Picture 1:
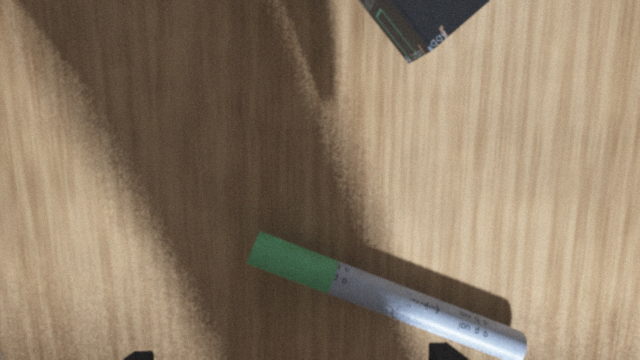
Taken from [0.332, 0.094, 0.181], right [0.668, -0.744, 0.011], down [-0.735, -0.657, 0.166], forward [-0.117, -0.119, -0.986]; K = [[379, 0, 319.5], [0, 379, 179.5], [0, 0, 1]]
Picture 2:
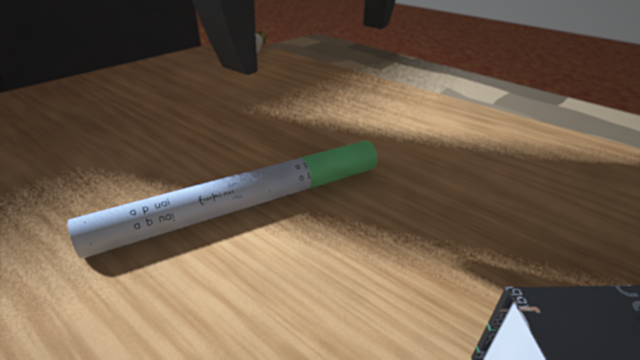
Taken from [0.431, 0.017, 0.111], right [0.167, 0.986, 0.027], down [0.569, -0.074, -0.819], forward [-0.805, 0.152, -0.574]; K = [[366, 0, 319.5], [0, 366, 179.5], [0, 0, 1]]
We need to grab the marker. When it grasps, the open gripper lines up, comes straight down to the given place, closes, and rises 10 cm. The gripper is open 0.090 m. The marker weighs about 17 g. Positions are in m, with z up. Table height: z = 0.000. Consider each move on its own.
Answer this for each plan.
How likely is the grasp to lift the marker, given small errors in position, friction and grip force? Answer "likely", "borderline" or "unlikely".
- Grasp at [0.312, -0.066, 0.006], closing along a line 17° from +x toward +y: unlikely
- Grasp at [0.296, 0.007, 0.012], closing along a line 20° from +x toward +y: borderline
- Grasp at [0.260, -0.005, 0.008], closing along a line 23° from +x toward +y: likely
